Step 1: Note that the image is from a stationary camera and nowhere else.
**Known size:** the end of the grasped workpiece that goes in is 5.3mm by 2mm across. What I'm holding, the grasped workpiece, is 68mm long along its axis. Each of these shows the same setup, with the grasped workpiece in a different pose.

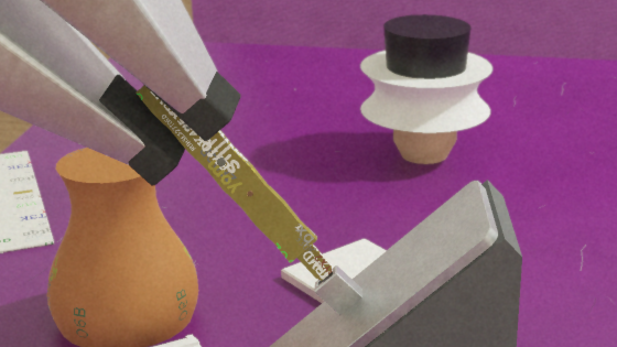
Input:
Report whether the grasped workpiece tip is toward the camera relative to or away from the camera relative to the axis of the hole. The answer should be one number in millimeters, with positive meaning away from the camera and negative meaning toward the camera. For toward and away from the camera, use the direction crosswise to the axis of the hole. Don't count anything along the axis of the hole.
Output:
-1.1
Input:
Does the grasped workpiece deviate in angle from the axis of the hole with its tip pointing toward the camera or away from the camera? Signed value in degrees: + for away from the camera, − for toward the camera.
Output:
-12
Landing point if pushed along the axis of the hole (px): [328, 276]
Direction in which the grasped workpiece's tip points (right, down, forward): [0.65, 0.74, 0.16]

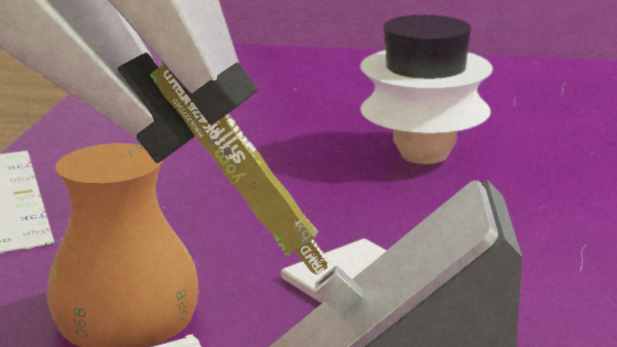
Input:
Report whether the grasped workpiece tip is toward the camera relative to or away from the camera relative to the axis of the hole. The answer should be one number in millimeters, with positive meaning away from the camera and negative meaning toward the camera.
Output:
+2.8
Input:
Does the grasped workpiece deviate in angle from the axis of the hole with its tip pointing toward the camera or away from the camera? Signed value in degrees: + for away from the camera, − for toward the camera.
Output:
-9
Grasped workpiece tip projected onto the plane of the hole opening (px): [325, 272]
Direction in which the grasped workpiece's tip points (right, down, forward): [0.57, 0.79, 0.20]
